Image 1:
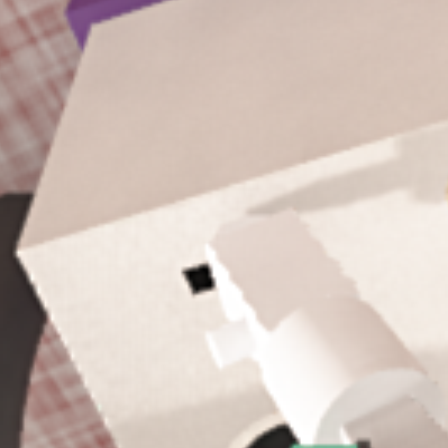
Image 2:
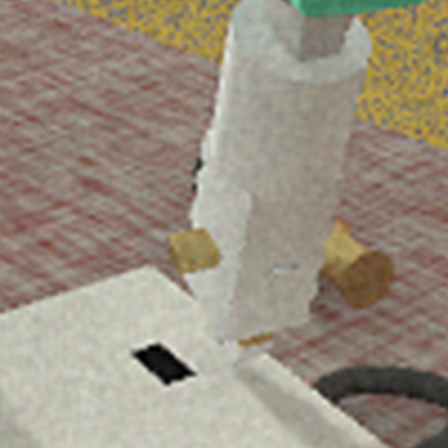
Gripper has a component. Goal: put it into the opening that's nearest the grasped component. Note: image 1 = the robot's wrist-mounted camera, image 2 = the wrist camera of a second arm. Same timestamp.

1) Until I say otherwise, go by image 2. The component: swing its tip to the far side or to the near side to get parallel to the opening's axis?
near side
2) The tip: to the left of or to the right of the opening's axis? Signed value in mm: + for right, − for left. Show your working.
Tip at (232, 353), opening at (162, 363)
Gap along the axis ≈ 1.0 mm
Pushed straight in, it lands at (232, 362)
Its miss has a component of 69.9 px right
Scale that way ≈ 10.04 px/mm
Offset = 69.9 / 10.04 = 7.0 mm
Answer: +7.0
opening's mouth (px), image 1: (219, 273)
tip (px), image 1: (234, 226)
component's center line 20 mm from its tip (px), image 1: (299, 316)
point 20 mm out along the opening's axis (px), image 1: (208, 395)
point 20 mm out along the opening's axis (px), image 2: (146, 180)
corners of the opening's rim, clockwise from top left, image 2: (128, 352), (159, 342), (197, 374), (165, 385)
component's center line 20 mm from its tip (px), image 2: (263, 208)
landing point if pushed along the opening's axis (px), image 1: (235, 221)
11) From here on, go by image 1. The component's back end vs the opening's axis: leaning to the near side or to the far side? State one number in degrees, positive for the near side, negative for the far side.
+9
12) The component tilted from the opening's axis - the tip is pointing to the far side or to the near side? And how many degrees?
9° to the far side
